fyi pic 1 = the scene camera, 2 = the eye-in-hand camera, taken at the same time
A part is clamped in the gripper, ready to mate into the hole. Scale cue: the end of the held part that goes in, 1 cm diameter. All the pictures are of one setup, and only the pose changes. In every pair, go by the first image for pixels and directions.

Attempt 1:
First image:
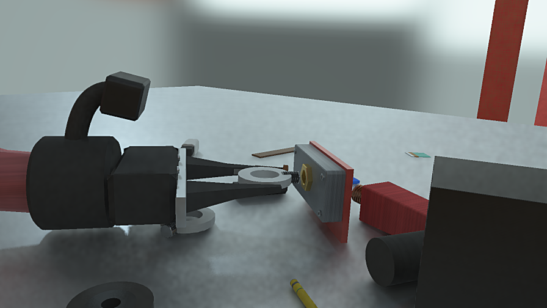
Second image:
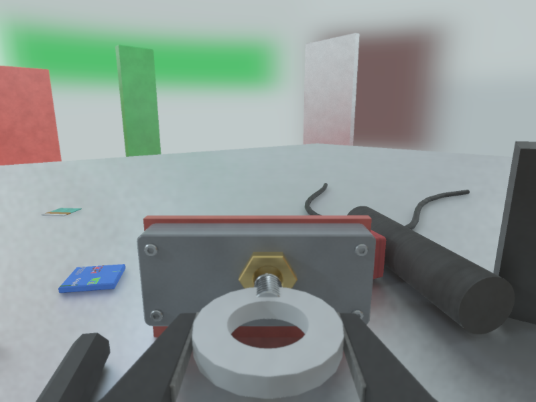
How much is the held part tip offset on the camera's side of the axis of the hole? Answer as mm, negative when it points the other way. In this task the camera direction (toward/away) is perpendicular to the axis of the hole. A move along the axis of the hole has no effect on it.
0.0
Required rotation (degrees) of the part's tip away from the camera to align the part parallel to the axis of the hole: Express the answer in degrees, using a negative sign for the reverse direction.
0
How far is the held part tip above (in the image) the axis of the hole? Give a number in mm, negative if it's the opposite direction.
0.0
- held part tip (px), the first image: [298, 177]
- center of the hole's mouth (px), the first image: [303, 177]

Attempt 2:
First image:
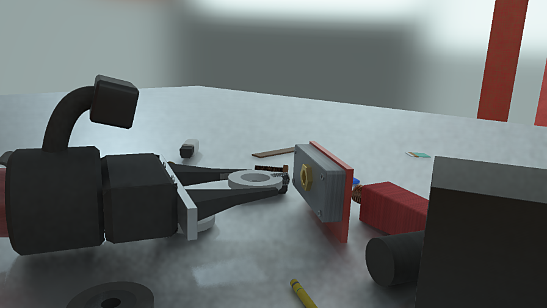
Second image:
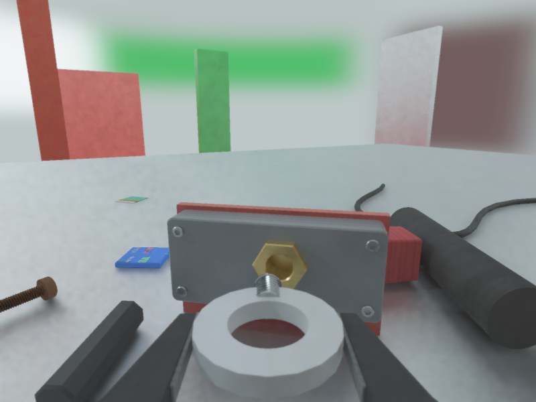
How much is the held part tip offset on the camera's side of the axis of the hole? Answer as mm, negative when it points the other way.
-2.0
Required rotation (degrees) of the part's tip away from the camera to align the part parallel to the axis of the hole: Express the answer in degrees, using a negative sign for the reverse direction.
-11
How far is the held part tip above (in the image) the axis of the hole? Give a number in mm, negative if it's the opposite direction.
-0.8
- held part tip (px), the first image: [287, 178]
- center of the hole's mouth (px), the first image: [303, 177]
